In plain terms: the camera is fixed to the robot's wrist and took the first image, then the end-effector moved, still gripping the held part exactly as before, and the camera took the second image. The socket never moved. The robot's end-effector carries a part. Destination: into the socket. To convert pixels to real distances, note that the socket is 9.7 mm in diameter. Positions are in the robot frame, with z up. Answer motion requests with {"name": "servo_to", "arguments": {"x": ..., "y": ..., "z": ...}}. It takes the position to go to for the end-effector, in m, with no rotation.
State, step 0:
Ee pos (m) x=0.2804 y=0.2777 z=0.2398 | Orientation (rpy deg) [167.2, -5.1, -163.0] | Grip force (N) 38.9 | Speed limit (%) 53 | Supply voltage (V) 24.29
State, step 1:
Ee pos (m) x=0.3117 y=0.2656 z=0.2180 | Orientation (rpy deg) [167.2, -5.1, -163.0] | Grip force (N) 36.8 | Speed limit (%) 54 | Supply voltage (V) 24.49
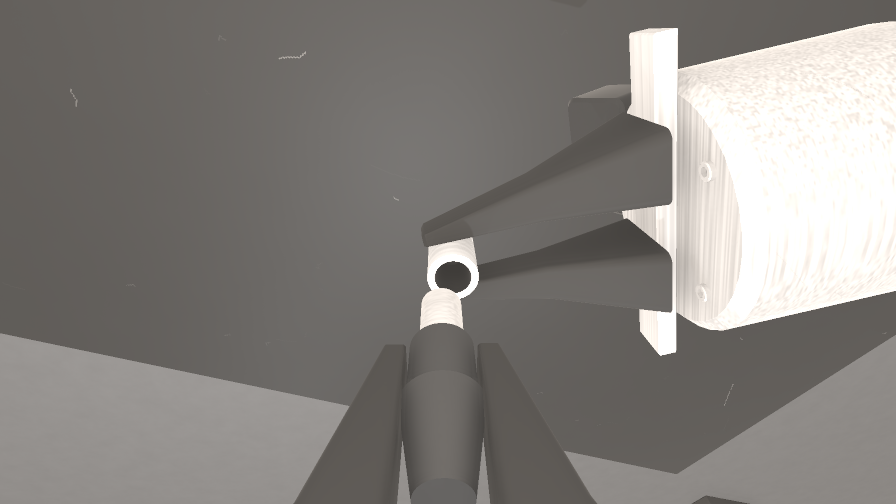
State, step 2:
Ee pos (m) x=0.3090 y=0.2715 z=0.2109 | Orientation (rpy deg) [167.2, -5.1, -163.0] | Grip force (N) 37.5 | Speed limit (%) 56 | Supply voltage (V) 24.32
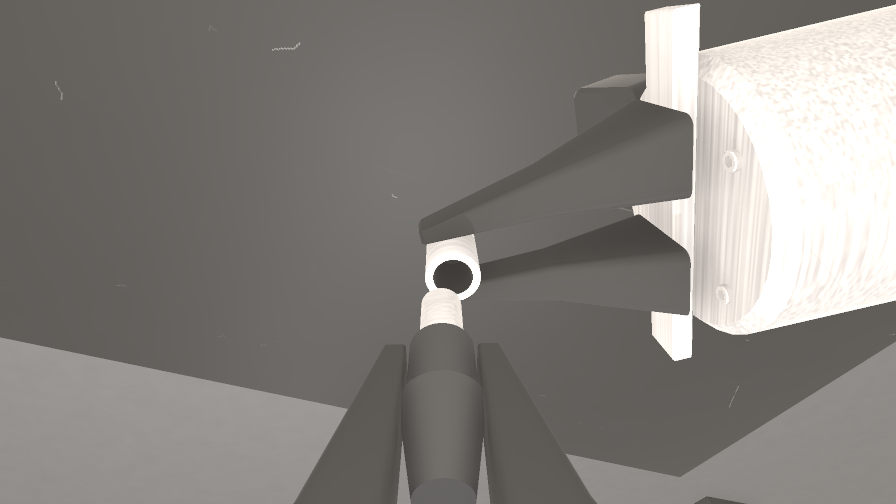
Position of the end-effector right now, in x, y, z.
x=0.3090 y=0.2715 z=0.2109
